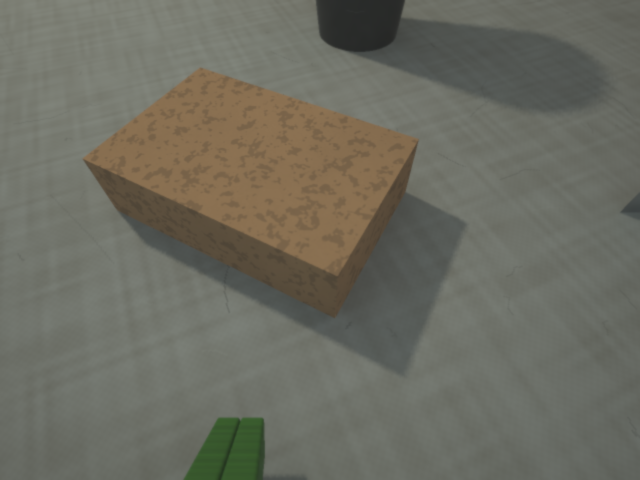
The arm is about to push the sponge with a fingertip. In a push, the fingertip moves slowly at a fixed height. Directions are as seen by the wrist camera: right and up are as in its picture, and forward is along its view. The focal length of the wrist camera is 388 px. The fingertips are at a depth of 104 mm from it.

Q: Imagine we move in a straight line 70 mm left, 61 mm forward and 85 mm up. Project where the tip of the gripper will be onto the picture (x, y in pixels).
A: (105, 165)

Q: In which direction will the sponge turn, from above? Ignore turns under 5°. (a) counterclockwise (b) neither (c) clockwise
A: c
